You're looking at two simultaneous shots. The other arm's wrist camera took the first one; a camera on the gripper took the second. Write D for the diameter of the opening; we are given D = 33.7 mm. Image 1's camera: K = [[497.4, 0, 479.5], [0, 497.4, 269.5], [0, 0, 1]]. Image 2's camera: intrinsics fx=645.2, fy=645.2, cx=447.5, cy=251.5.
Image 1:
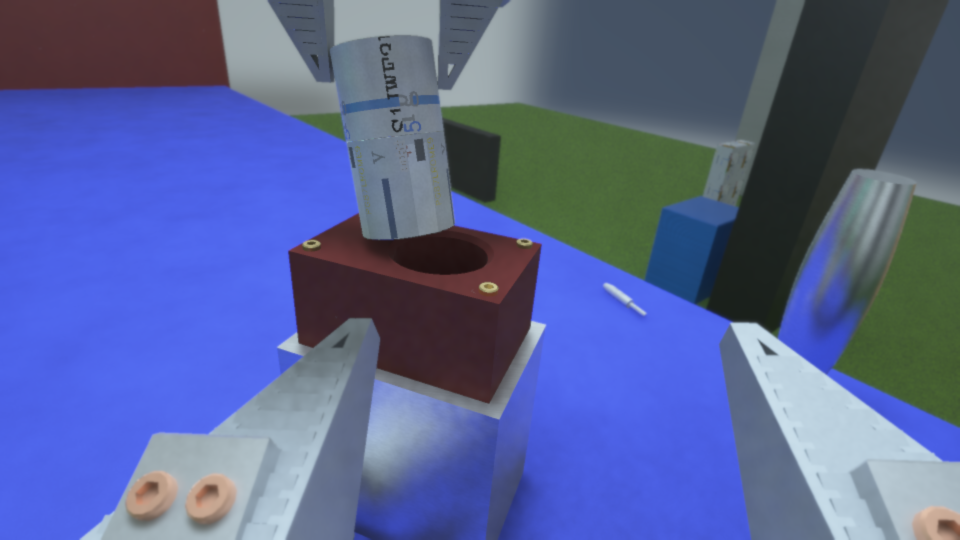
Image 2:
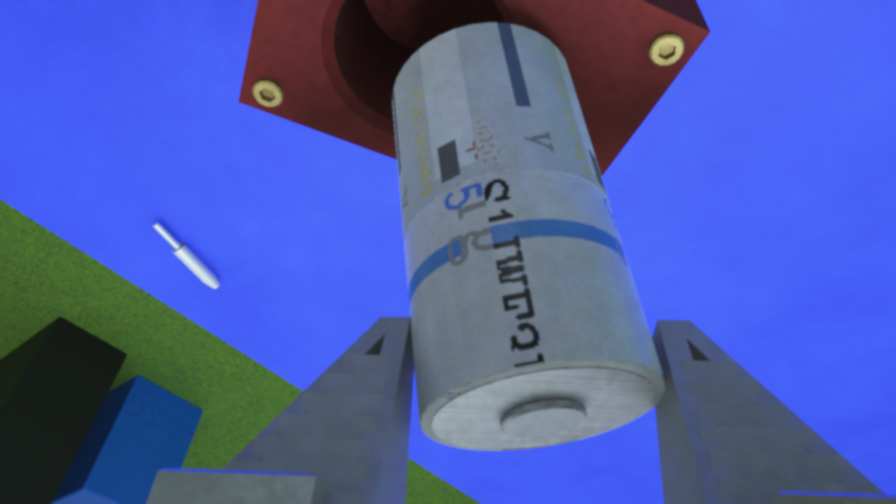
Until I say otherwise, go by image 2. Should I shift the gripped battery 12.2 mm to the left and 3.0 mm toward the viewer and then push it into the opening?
Not yet. Tilt the gripped battery's back end 11° to the left and 10° toward the viewer, pivoting on its leading end. Then make that move, and push it straight in.
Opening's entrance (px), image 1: (441, 250)
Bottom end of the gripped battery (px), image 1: (409, 229)
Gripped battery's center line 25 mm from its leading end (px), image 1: (398, 158)
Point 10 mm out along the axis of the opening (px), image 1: (442, 224)
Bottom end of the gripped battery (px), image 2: (481, 96)
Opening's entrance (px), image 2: (420, 58)
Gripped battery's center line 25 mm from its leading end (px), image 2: (501, 202)
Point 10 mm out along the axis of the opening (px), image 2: (414, 86)
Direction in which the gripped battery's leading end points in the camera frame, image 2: [-0.11, -0.83, 0.55]
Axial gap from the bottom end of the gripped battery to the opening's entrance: 5.6 mm
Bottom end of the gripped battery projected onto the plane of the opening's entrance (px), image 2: (482, 81)
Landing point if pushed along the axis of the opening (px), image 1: (409, 243)
